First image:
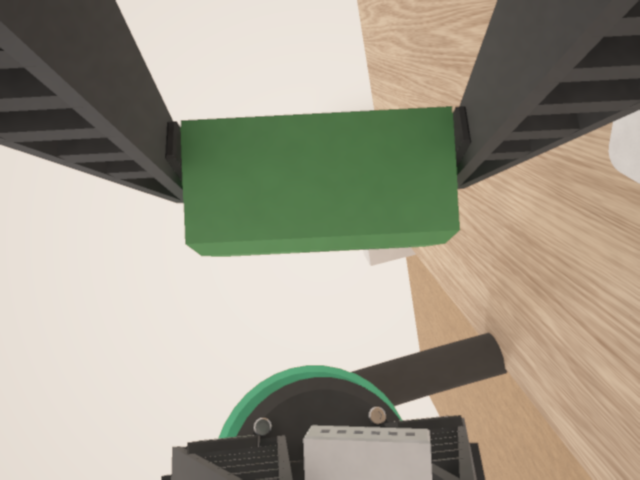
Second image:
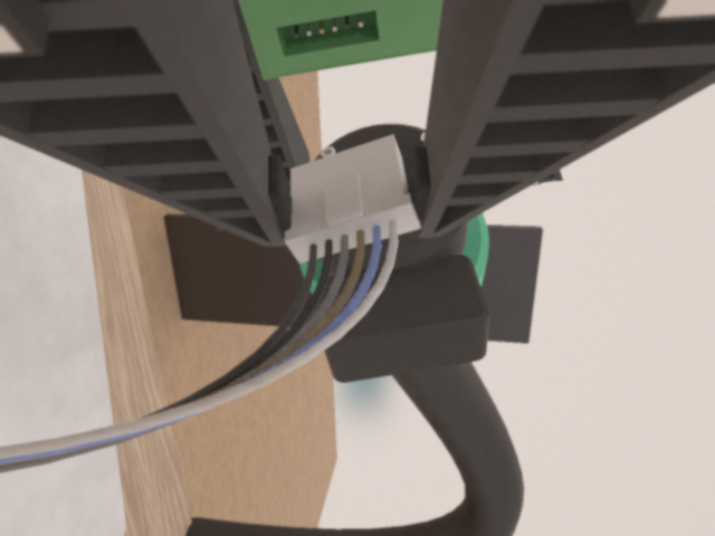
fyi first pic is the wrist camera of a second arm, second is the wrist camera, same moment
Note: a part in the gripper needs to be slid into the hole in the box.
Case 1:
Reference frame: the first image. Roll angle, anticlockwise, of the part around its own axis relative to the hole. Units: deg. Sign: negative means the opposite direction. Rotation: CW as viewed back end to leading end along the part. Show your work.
Across its leading end, its midline runs from (307, 430) to (429, 434)
Matched to the hole, that would run from (305, 434) to (428, 430)
So it's rolled about 11° anticlockwise
So: +11
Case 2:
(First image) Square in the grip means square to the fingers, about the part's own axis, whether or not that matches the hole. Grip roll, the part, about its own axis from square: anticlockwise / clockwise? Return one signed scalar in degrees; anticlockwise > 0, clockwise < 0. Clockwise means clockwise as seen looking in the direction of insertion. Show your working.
Across its leading end, its midline runs from (307, 430) to (429, 434)
Square in the fingers, that would run from (306, 437) to (426, 427)
So it's rolled about 18° anticlockwise
So: +18
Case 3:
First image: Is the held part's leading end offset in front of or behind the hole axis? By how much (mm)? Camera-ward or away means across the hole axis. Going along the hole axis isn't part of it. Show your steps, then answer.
The first image: leading end at (366, 432), hole at (357, 249)
The second image: leading end at (346, 161), hole at (328, 34)
Let g be the gap along the axis, d the offset away from the first image's camera, and s the offset to the right in the first image
s ≈ -0.1 mm
In the first image it looks 27.0 mm out along the axis: 1.0 g + 0.02 d = 27.0
In the second image it looks 19.8 mm out along the axis: 0.44 g - 0.88 d + 0.19 s = 19.8
Solving: g = 27.2 mm, d = -8.9 mm
So: In front, 8.9 mm
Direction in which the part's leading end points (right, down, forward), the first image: [-0.04, -1.00, 0.04]
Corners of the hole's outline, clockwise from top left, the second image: (275, 27), (375, 10), (379, 40), (283, 56)
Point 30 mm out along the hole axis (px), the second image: (332, 129)
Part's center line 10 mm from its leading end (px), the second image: (349, 202)
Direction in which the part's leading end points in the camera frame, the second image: [-0.07, -0.76, 0.64]
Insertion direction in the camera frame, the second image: [-0.06, -0.77, 0.64]
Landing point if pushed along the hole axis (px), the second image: (340, 75)
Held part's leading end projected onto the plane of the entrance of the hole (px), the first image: (356, 247)
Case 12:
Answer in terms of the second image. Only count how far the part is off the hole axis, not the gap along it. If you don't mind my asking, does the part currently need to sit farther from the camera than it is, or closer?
closer
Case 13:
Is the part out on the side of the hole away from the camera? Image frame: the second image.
Yes
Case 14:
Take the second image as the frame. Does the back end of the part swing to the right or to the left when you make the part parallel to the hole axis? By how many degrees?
Left, 1 degree
